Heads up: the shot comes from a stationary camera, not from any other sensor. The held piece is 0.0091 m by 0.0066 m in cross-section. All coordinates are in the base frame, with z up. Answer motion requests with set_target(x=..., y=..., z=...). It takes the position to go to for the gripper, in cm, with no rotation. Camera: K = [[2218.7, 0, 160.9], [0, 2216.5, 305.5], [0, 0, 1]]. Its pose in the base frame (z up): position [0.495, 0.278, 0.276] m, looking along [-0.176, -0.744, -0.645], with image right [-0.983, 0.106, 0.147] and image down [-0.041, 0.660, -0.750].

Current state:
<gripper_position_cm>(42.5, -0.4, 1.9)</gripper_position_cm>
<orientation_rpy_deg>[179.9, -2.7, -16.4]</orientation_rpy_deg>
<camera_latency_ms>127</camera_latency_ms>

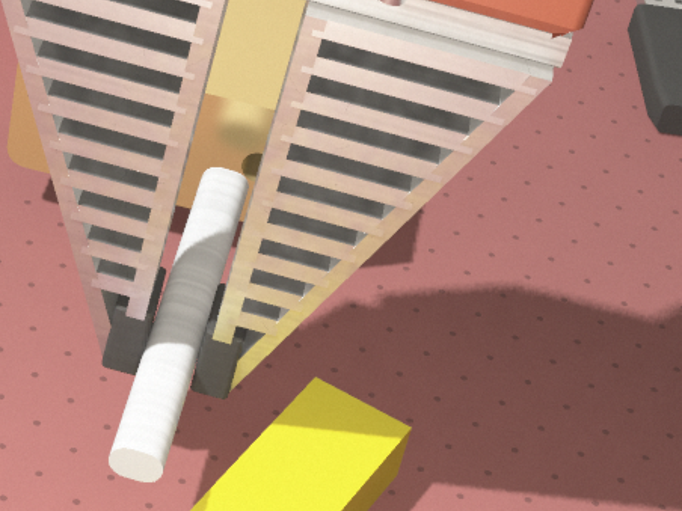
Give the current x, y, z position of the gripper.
(42.5, -0.4, 1.9)
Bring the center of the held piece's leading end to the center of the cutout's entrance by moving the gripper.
set_target(x=41.6, y=-1.0, z=1.8)
